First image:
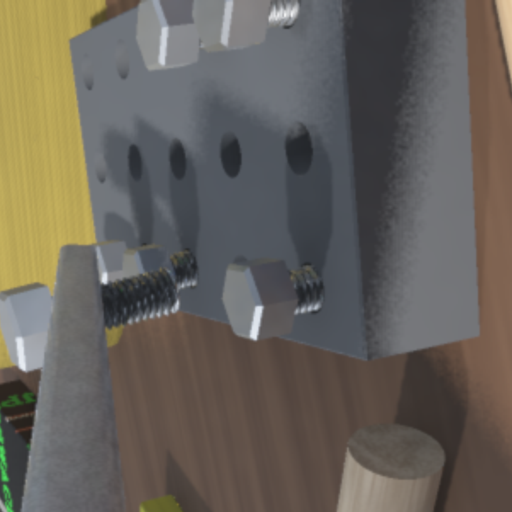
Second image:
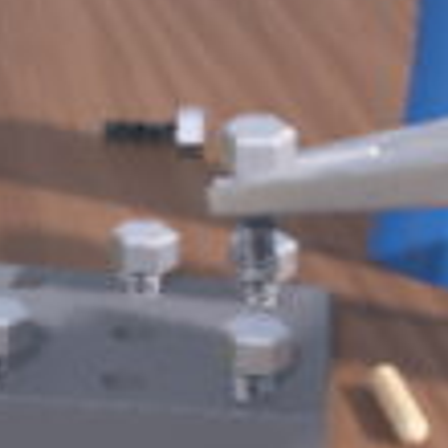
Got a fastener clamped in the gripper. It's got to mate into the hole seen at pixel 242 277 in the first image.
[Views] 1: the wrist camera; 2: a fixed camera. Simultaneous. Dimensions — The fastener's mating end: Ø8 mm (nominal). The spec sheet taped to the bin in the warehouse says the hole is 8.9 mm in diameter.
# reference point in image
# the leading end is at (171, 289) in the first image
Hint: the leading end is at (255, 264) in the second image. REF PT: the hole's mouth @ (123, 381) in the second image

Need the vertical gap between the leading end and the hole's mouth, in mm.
25 mm

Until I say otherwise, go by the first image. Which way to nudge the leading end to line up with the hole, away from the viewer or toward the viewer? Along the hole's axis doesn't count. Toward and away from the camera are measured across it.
away

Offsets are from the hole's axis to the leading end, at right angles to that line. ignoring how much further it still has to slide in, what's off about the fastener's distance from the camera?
it's too close

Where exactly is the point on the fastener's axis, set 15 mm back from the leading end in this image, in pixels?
(86, 311)

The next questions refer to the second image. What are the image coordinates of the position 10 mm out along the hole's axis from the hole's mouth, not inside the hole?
(125, 335)

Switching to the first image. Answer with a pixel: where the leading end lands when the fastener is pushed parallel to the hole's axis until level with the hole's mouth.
(305, 263)

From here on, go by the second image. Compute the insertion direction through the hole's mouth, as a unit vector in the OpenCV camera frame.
[-0.08, 0.88, 0.46]

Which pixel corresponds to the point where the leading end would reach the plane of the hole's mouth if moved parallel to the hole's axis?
(247, 381)

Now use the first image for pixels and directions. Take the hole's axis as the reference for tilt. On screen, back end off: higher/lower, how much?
Lower, 4°

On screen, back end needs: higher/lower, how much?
Higher, 4°

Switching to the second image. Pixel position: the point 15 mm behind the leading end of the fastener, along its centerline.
(256, 193)

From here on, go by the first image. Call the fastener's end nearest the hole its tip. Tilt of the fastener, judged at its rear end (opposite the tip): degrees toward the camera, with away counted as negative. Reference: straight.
-3°

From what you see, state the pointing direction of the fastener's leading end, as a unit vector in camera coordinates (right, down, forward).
[0.95, -0.26, 0.18]
